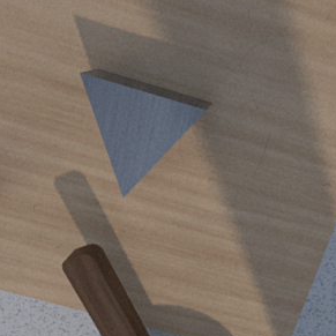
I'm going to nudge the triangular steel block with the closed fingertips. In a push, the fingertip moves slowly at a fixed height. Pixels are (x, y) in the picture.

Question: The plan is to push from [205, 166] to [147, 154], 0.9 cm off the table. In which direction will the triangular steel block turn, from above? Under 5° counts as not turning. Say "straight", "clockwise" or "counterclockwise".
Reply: clockwise

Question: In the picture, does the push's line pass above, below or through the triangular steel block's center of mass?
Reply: Below it

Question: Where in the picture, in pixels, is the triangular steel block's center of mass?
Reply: [143, 124]

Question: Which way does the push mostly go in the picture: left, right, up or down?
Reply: left
